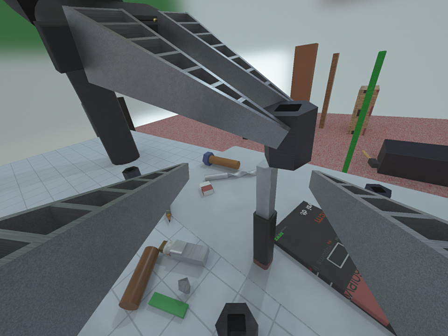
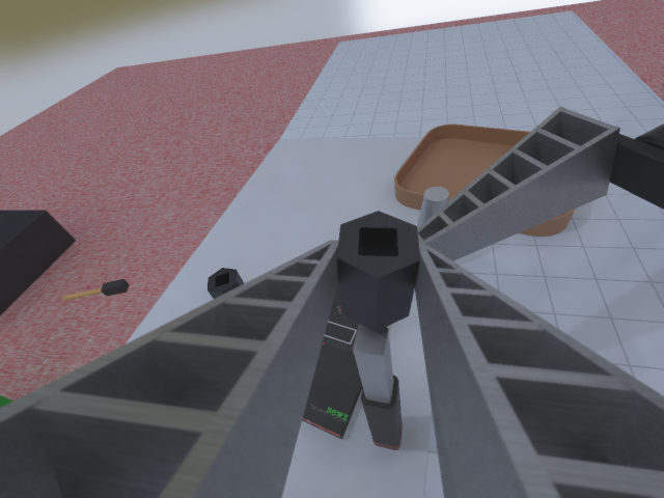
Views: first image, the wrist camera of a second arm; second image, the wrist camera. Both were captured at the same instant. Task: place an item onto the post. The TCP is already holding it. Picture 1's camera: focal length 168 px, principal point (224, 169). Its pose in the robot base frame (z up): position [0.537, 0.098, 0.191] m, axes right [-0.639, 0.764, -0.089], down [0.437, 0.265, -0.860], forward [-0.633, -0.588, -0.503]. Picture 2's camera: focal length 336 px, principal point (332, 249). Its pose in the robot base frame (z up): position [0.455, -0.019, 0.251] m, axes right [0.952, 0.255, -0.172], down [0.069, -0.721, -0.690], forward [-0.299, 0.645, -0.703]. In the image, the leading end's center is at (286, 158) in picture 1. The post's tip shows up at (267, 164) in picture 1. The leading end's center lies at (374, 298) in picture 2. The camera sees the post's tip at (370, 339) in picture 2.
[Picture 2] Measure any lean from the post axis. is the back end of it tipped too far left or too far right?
right
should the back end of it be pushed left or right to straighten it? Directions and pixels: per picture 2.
left
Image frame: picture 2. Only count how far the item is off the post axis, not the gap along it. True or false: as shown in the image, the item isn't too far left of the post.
True
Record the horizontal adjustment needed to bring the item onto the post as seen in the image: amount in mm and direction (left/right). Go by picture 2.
4.2 mm left
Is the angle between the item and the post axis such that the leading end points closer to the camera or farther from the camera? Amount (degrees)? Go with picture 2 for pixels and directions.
3° farther
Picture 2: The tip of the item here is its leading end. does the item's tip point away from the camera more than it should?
yes
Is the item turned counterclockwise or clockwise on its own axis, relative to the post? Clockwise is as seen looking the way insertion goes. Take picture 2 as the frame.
Counterclockwise
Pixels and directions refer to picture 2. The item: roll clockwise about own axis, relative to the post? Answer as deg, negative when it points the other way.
-9
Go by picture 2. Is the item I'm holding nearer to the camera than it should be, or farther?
It's farther than it should be.
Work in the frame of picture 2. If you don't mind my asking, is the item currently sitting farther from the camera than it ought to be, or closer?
farther
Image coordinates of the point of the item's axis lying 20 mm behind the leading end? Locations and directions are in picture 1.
(287, 131)
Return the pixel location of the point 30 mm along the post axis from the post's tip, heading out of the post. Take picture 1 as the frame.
(269, 125)
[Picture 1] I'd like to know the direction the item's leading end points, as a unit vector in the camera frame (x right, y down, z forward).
[0.18, 0.81, 0.56]
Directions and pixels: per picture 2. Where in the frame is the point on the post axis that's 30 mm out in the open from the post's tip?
(362, 295)
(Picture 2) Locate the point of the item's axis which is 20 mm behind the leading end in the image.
(376, 268)
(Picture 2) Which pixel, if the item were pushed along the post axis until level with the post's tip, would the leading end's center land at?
(376, 310)
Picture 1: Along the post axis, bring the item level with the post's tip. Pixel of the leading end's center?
(285, 169)
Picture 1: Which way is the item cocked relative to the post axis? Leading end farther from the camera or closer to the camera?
Farther
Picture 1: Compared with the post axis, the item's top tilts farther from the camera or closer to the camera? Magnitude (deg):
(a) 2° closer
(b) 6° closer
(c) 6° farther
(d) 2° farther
b
